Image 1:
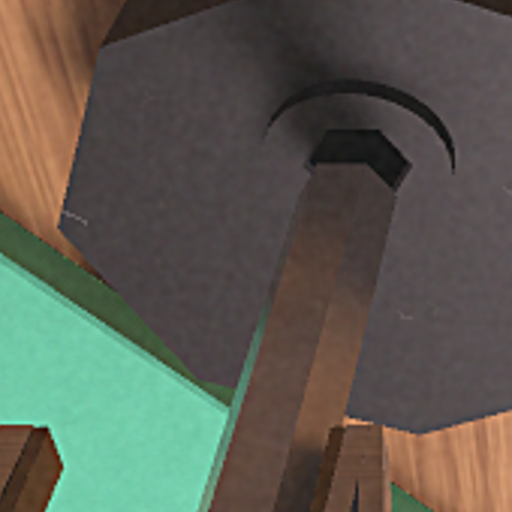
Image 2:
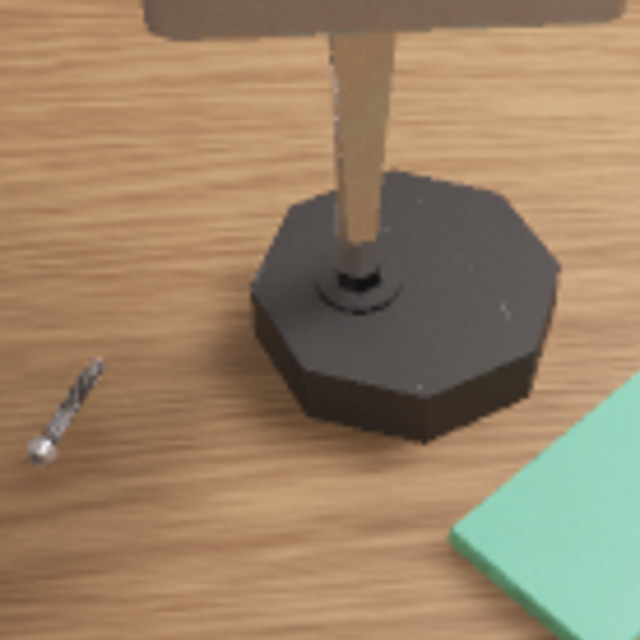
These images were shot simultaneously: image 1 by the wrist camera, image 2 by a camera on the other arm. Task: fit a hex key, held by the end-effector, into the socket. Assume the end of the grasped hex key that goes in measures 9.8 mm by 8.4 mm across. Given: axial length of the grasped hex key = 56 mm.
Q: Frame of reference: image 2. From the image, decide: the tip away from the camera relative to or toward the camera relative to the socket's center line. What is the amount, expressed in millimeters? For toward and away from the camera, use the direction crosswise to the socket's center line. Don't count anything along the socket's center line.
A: 0 mm
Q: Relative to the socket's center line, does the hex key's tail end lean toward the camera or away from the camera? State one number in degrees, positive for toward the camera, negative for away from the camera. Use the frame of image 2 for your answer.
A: 0
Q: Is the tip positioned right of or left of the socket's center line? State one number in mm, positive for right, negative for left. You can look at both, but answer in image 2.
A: 0
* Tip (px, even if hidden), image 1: (349, 191)
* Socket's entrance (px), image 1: (357, 165)
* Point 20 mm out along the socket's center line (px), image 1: (313, 321)
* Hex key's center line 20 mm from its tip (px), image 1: (303, 354)
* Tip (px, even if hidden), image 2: (358, 264)
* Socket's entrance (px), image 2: (359, 276)
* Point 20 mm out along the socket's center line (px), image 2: (358, 212)
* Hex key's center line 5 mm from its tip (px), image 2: (358, 248)
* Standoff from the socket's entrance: 4 mm
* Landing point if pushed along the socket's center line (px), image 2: (358, 276)
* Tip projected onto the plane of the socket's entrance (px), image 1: (356, 164)
